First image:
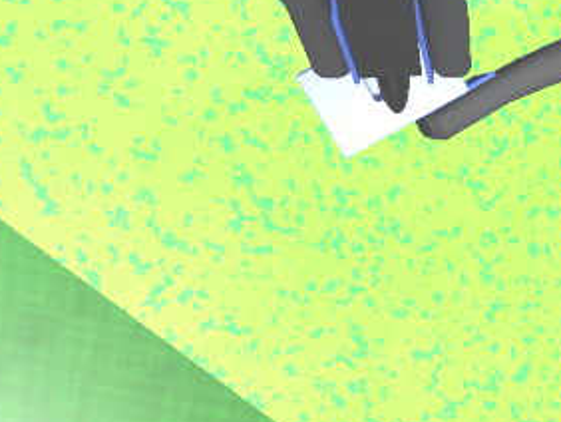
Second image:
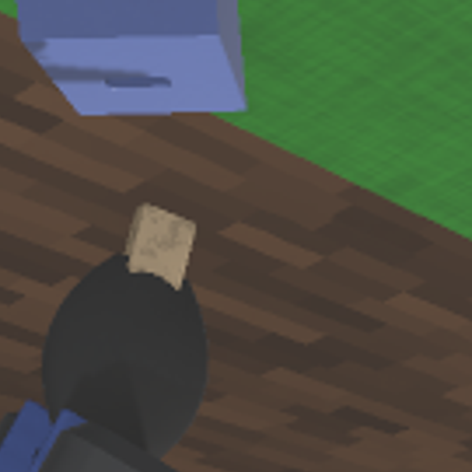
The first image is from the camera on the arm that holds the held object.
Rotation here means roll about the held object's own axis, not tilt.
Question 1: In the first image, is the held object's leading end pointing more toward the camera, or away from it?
Away
